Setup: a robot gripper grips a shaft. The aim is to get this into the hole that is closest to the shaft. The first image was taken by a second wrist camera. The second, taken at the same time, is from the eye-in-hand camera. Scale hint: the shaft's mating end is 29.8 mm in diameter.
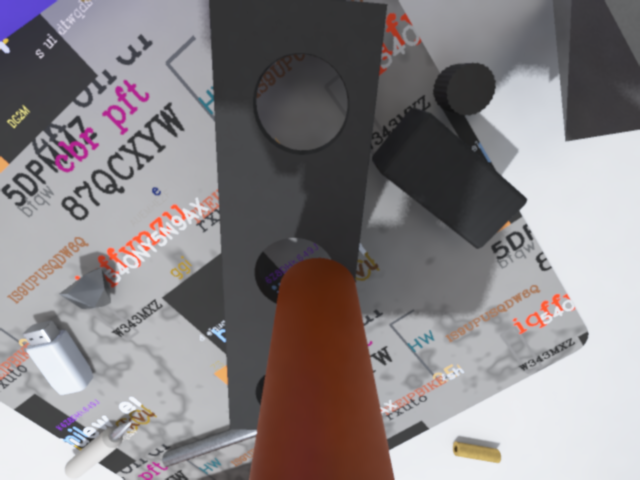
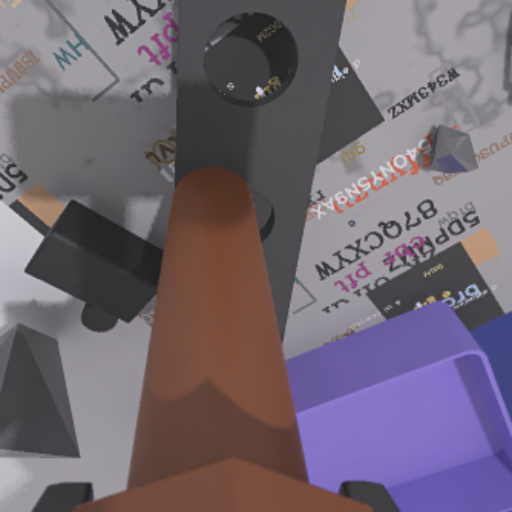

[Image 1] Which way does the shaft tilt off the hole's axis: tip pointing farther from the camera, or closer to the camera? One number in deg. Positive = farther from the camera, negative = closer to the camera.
0

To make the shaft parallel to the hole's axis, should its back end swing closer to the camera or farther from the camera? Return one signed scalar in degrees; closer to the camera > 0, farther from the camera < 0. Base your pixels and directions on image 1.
0

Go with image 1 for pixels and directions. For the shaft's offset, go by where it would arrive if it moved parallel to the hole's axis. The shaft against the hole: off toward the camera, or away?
away

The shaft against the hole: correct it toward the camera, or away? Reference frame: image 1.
toward the camera

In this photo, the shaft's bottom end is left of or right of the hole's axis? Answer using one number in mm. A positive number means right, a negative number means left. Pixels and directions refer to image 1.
+9.0

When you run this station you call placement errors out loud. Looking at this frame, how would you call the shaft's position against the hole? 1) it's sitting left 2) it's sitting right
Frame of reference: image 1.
2

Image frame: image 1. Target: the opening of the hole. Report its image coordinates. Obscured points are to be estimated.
(294, 274)

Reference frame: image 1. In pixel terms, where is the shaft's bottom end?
(317, 292)

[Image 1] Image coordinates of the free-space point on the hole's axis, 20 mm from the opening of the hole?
(291, 304)

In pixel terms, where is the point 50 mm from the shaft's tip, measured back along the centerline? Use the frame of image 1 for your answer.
(320, 395)

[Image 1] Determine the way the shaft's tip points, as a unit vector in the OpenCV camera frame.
[-0.04, -0.40, 0.92]

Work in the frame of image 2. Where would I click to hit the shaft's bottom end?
(212, 203)

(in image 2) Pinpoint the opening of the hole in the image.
(235, 220)

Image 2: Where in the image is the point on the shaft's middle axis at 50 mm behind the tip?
(214, 310)

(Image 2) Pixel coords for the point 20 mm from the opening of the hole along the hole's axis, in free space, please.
(239, 255)

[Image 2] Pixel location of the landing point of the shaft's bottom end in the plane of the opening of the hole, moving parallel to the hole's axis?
(212, 202)

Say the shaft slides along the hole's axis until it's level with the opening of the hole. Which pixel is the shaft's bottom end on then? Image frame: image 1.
(317, 291)
